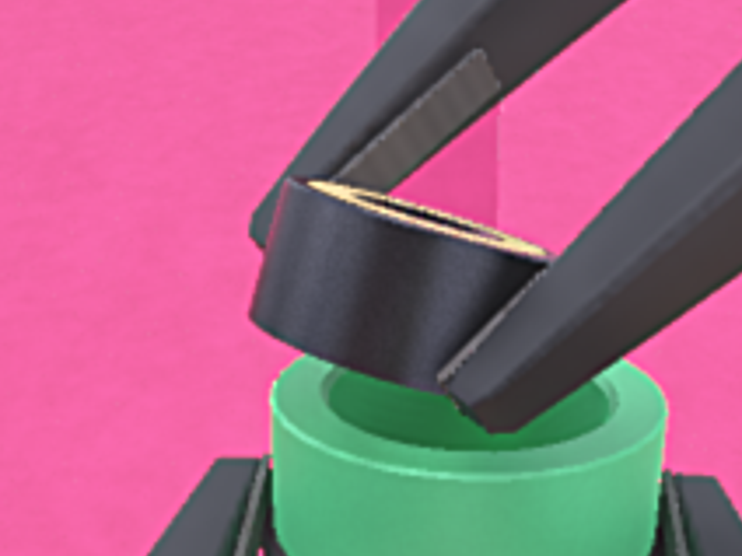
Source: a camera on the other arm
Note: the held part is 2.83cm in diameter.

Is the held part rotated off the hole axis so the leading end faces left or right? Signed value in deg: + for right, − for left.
-15
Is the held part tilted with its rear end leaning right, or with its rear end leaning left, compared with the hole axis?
right
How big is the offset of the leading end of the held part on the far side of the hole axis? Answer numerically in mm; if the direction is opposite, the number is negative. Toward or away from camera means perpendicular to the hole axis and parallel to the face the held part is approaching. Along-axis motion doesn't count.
-4.2
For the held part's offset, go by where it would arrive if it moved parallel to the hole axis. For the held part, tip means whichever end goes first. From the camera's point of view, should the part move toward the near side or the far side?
Toward the far side.
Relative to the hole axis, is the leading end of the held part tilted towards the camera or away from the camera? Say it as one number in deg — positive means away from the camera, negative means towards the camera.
-10
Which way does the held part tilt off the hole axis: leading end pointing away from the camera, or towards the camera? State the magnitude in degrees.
10° towards
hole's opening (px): (469, 388)
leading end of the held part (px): (387, 351)
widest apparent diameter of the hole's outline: 282 px
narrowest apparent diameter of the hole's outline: 106 px
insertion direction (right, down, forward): [-0.05, 0.91, 0.41]
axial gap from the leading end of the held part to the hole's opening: 5.4 mm
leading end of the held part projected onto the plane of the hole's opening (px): (386, 402)
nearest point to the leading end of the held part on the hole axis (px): (471, 339)
